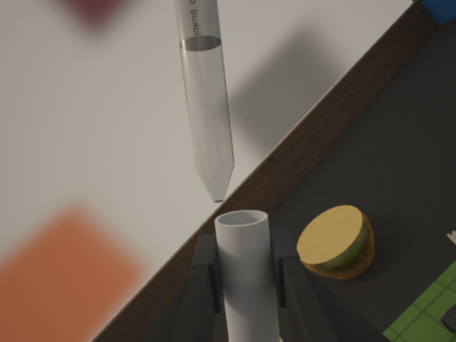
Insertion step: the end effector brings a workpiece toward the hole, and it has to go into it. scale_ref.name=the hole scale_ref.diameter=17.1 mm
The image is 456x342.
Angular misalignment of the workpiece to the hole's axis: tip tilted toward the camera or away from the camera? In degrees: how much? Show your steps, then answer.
If it were straight, the workpiece would be seen about 77° from end-on
It's seen about 77° from end-on
Its tail end leans 77 - 77 = 0°
Answer: 0°

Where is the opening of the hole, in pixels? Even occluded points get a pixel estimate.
[241, 217]

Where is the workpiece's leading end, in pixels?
[218, 201]

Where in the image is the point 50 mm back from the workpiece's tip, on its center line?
[202, 62]

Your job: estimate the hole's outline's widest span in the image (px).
46 px

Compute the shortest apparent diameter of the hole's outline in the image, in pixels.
14 px

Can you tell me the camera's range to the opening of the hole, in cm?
10.0 cm

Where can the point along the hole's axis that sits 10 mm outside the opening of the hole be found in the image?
[238, 190]

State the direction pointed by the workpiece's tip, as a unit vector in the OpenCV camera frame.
[0.11, 0.99, 0.12]

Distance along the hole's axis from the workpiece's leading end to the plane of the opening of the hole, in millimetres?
6.4 mm

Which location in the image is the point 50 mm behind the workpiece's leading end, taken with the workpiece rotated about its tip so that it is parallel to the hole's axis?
[202, 62]

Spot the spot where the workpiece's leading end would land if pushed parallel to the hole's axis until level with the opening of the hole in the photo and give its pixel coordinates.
[220, 218]
